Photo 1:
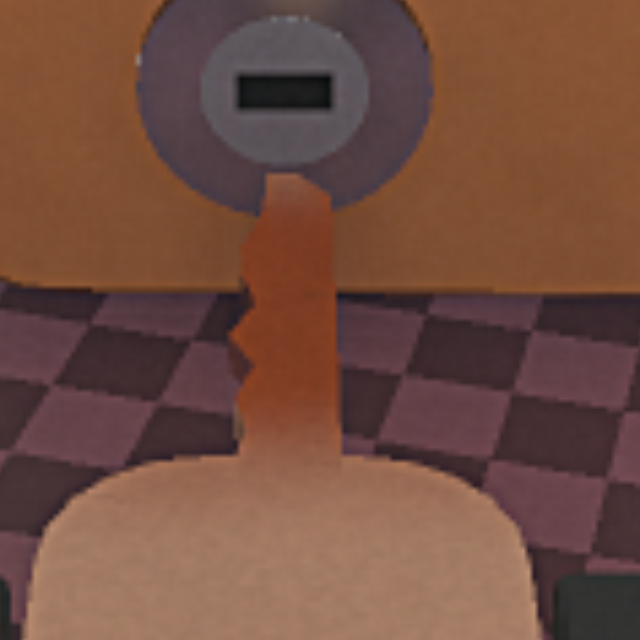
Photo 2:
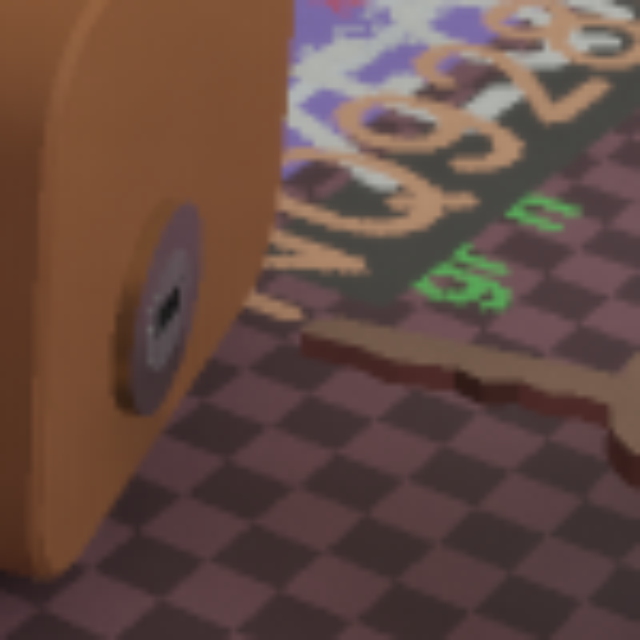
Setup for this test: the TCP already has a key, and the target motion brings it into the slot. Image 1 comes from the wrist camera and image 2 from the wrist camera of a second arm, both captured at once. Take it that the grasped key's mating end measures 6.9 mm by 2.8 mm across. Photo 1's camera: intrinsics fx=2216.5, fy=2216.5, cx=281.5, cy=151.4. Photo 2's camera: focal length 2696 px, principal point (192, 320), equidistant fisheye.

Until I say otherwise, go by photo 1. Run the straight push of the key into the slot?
Yes. It's lined up and straight, so push it straight in.
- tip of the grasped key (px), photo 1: (282, 190)
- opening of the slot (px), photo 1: (284, 92)
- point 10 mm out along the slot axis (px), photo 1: (283, 158)
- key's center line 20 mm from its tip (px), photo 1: (282, 355)
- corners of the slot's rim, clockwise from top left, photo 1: (235, 72), (334, 72), (333, 112), (235, 111)
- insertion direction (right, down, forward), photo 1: [0.01, -0.50, 0.86]
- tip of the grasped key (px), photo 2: (302, 339)
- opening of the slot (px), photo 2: (168, 310)
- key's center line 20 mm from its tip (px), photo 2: (493, 378)
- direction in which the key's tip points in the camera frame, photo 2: [-0.95, -0.20, 0.23]
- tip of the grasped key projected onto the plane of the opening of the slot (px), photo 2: (168, 310)
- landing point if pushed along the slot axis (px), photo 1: (284, 92)
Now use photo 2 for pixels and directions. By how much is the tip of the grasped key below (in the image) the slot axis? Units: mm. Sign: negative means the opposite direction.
0.0
